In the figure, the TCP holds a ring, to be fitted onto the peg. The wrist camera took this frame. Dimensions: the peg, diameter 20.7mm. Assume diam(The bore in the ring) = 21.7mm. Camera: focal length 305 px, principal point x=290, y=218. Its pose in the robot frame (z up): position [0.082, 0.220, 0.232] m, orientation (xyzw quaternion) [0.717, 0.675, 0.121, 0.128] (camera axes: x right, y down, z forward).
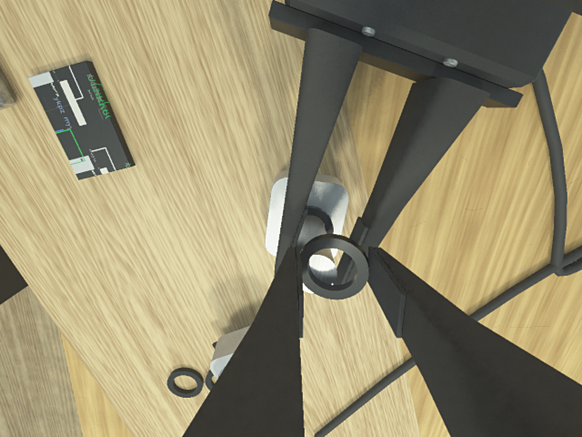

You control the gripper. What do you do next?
Tilt the ring's back end 14 deg to the right, pivoting on its leading end. Shift the ring 9.0 mm to the left and 5.6 mm away from the viewer. Then push it straight on.

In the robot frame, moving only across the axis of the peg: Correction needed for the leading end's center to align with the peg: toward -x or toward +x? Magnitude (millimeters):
+x, 6.9 mm

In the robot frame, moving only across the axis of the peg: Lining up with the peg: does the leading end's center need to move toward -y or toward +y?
-y

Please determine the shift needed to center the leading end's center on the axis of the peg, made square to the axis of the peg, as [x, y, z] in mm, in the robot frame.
[6.9, -8.1, 0.0]

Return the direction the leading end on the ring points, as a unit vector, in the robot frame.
[-0.04, 0.24, -0.97]
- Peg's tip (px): x=315, y=274
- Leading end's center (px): x=333, y=264
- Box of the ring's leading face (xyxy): [299, 233, 368, 293]
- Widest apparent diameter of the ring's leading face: 70 px
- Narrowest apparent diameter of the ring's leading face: 59 px
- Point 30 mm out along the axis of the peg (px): x=321, y=315
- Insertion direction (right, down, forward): [0.00, -0.35, 0.94]
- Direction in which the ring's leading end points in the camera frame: [0.24, -0.39, 0.89]
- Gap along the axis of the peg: 3.9 mm
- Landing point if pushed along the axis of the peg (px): x=332, y=260
